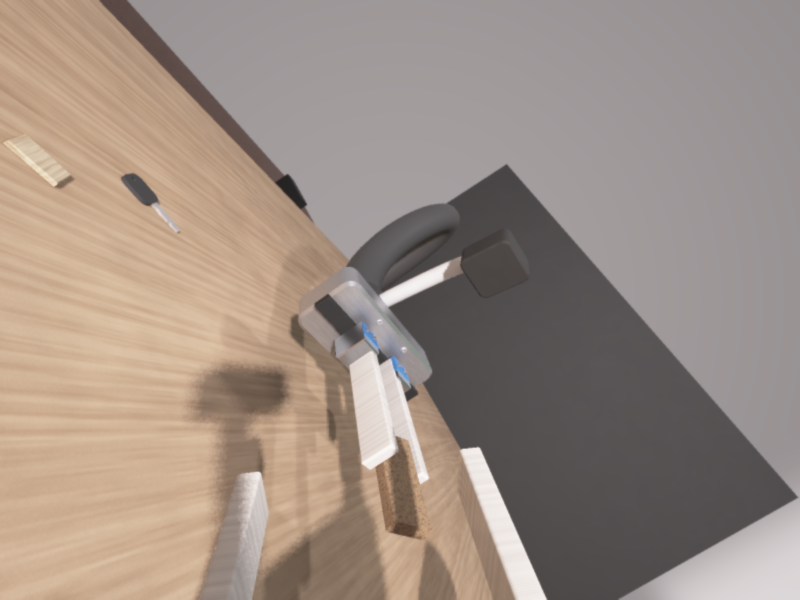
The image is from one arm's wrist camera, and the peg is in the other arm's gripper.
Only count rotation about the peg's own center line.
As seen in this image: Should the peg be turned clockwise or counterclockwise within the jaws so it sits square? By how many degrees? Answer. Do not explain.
22° clockwise
